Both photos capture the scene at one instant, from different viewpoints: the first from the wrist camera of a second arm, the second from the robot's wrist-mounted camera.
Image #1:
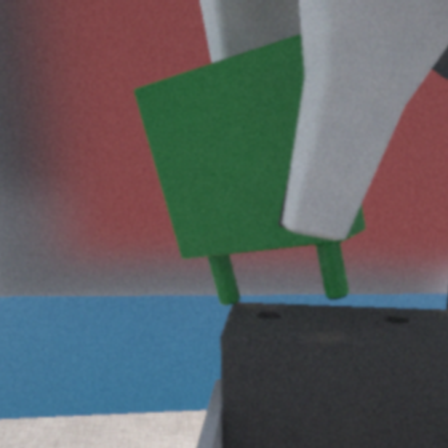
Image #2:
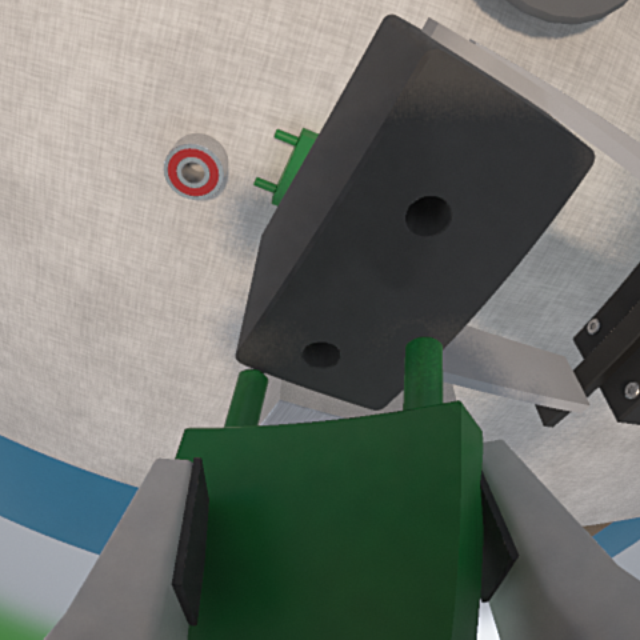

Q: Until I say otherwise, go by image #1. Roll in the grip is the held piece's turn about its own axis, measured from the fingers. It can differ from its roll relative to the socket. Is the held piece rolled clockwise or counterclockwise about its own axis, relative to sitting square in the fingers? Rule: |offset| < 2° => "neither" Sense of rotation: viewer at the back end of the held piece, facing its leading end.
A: Counterclockwise

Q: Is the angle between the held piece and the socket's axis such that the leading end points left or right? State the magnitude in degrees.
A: 14° right

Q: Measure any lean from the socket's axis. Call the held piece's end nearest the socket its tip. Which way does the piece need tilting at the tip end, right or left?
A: Left
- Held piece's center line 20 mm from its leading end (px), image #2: (311,488)

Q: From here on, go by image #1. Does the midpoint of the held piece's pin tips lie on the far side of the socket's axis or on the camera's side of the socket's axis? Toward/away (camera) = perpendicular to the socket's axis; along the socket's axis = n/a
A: Camera's side

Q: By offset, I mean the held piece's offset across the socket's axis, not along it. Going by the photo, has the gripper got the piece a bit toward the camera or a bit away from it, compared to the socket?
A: A bit toward the camera, 0.7 mm.
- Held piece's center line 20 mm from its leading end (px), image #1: (260,208)
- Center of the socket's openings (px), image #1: (332,317)
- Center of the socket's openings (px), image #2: (370,295)
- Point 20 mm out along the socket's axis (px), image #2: (381,405)
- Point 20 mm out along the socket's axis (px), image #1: (338,226)

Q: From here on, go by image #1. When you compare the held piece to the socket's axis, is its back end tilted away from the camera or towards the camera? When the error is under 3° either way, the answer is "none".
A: none
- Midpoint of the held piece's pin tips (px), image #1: (281,300)
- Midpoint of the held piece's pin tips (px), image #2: (331,362)
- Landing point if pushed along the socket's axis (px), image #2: (331,345)

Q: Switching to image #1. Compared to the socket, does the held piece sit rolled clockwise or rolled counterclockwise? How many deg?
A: 32° clockwise

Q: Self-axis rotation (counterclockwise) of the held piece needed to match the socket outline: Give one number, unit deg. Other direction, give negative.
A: 32
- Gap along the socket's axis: 3.6 mm
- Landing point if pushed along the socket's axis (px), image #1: (281,315)

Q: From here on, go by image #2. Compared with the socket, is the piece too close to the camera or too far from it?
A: Too far

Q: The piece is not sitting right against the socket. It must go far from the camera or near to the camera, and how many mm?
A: Near to the camera, by 10.0 mm.
